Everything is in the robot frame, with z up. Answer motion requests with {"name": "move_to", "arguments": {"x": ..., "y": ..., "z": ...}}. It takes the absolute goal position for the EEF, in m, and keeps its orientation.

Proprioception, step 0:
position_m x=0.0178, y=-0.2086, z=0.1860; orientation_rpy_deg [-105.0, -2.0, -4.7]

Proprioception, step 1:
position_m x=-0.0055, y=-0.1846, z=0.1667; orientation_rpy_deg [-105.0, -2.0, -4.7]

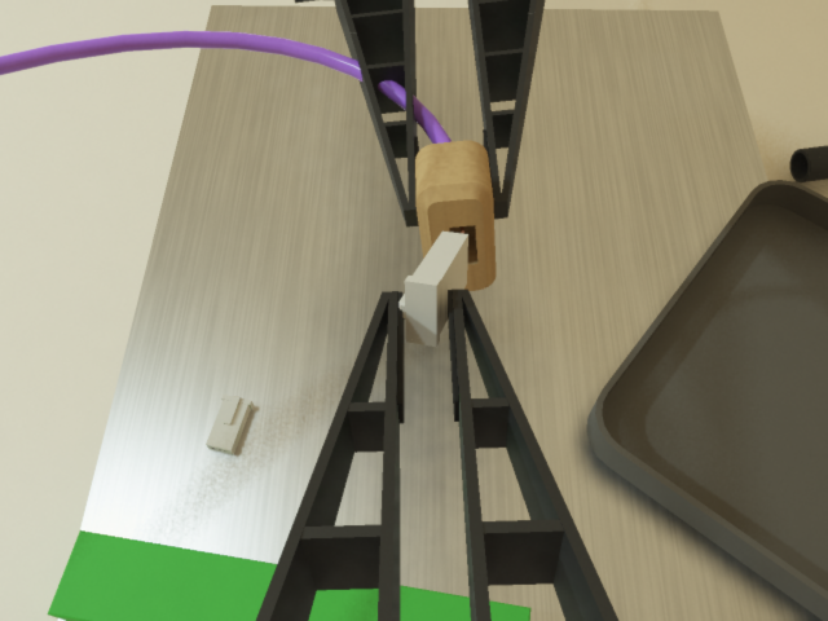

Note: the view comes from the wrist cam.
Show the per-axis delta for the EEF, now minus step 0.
x=-0.0233, y=0.0240, z=-0.0193
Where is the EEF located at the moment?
x=-0.0055, y=-0.1846, z=0.1667
